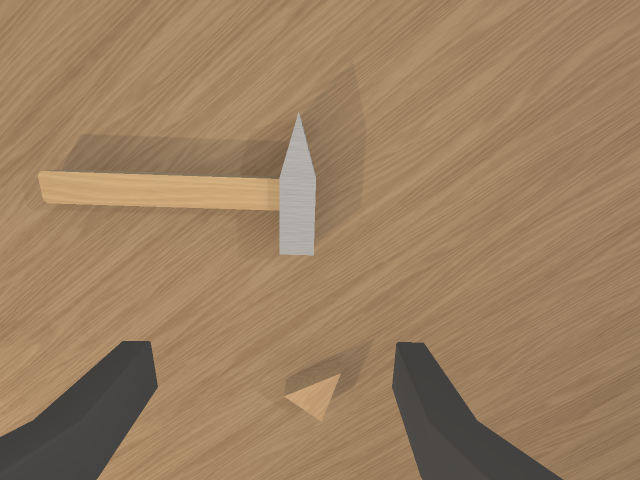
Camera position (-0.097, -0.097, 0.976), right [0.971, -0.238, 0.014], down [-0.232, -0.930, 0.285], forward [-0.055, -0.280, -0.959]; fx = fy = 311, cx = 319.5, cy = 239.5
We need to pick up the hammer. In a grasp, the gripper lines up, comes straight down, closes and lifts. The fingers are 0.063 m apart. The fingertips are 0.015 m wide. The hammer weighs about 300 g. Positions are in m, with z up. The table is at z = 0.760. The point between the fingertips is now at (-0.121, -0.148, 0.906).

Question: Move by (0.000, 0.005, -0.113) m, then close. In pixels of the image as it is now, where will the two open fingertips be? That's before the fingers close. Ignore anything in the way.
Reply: (244, 234) and (347, 235)

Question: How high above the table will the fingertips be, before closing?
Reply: 0.033 m

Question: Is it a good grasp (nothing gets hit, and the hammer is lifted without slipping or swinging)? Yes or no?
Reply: No

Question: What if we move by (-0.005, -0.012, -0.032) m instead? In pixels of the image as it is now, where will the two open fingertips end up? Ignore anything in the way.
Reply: (197, 337) and (365, 337)

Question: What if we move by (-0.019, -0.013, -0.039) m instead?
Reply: (171, 337) and (330, 338)

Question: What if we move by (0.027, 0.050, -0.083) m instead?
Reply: (254, 147) and (388, 149)

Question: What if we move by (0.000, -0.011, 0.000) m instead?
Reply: (169, 397) and (400, 397)
